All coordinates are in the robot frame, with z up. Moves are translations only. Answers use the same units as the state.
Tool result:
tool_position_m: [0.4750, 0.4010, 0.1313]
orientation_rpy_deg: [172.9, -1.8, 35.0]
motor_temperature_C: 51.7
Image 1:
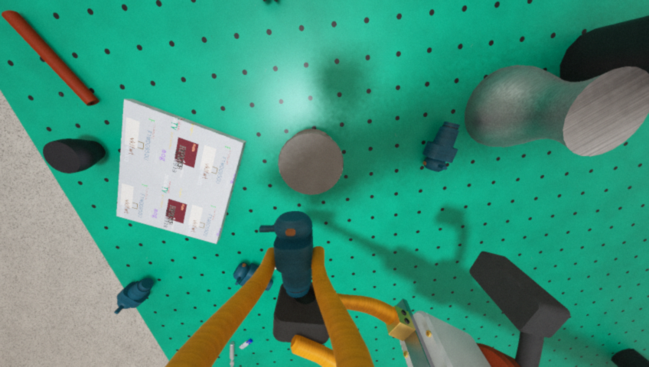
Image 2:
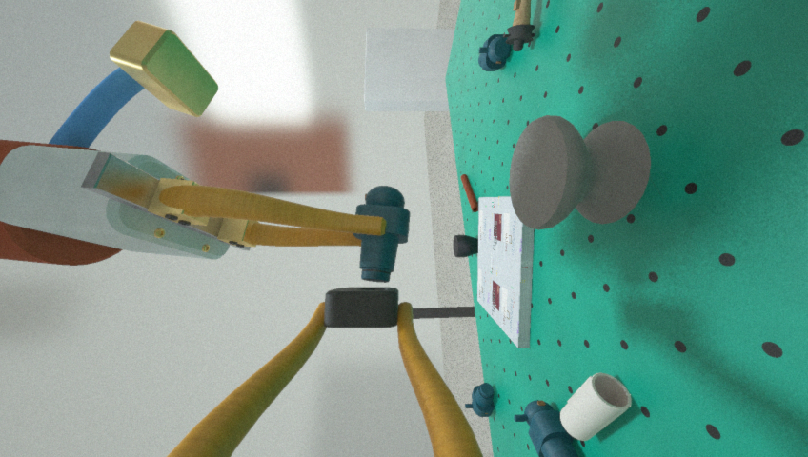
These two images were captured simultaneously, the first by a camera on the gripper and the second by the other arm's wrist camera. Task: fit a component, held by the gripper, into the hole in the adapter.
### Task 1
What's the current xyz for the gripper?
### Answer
[0.4750, 0.4010, 0.1313]
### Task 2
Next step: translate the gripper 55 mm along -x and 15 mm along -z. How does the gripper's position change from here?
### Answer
[-0.0550, 0.0000, -0.0150]
